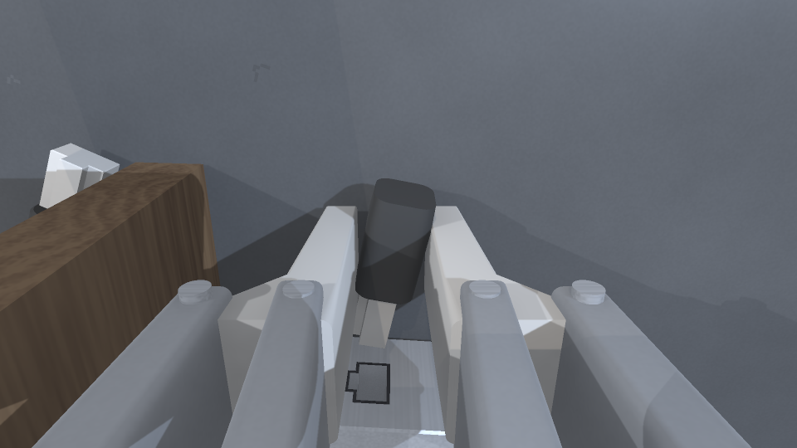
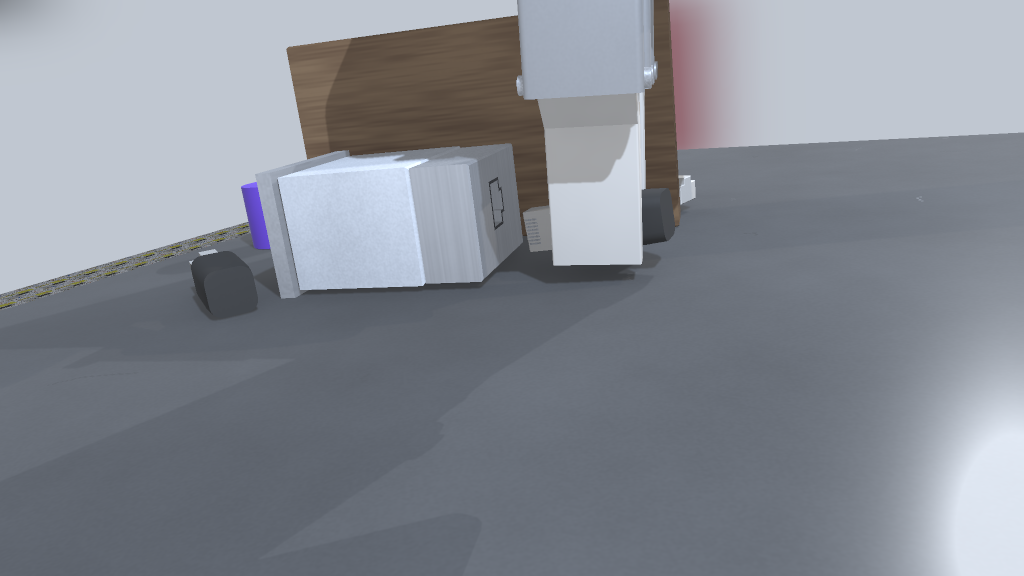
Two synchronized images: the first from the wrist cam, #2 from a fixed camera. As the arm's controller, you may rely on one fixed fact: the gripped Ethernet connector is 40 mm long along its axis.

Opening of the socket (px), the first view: (372, 382)
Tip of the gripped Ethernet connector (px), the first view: (372, 331)
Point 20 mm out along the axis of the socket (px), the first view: (376, 315)
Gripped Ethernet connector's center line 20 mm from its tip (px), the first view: (387, 268)
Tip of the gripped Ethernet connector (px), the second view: (530, 229)
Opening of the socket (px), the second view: (496, 203)
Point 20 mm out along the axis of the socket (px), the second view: (563, 198)
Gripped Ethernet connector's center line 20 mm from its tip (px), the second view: (595, 222)
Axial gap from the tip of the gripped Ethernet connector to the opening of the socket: 9.1 mm
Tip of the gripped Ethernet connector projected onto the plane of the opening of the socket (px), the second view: (500, 231)
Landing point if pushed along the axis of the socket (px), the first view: (371, 358)
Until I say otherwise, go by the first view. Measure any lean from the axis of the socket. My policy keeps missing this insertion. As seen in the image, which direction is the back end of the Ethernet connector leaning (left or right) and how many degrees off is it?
Right, 7 degrees
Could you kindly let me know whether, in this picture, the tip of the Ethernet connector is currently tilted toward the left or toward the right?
The tip is tilted toward the left.
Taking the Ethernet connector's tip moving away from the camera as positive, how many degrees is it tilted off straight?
5°
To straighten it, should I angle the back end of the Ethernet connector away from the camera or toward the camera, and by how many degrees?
Away from the camera, 5 degrees
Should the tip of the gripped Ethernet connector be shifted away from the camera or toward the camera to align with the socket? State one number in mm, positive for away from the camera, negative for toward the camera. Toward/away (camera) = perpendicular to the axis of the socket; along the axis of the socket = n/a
-8.5
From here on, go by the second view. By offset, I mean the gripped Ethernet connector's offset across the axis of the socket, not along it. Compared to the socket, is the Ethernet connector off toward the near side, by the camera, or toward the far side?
Toward the far side, 2.3 mm.
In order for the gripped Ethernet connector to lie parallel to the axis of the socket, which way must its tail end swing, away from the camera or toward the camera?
Away
